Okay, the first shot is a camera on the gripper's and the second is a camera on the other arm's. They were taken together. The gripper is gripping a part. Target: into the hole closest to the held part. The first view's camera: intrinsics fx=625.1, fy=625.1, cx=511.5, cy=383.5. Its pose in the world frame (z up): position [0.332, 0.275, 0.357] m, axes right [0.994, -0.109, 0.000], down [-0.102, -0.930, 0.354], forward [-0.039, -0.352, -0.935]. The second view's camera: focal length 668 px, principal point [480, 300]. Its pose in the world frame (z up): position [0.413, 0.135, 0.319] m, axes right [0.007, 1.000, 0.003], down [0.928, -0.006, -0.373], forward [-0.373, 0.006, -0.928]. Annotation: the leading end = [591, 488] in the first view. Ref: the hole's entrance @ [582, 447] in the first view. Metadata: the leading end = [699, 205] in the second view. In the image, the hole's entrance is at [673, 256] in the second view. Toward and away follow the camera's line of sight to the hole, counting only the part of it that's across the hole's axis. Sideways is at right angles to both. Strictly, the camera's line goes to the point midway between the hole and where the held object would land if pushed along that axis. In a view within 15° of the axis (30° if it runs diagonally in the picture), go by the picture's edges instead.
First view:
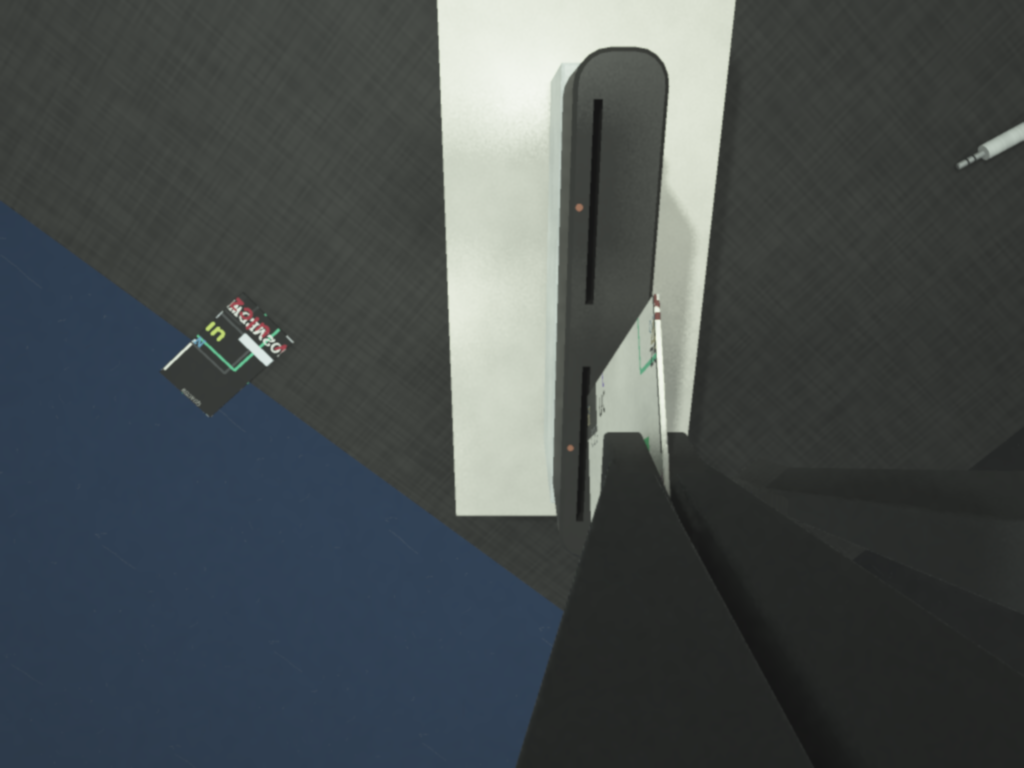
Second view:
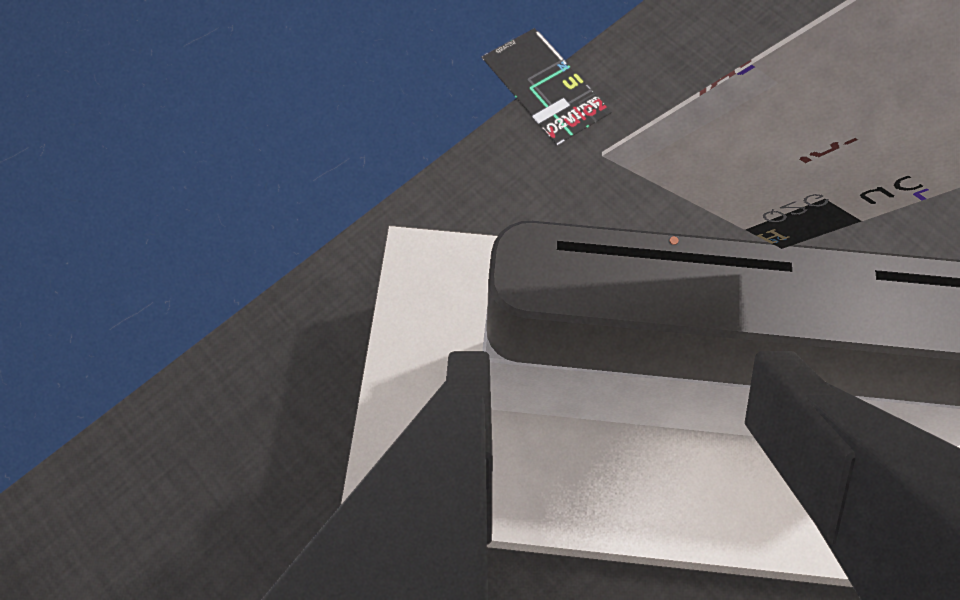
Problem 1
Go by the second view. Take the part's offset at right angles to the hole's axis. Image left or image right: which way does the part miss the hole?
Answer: Image left
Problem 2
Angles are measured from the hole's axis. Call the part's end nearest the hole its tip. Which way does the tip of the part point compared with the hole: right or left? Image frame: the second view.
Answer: Left
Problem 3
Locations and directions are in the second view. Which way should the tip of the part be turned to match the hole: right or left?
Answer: Right
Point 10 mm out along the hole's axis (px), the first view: [586, 462]
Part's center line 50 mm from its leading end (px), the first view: [623, 476]
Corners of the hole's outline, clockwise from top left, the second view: [557, 240], [791, 262], [792, 272], [556, 250]
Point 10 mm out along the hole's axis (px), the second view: [686, 236]
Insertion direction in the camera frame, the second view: [0.00, 0.37, 0.93]
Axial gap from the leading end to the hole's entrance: 23.7 mm
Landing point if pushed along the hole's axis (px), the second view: [668, 255]
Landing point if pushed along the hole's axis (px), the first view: [582, 451]
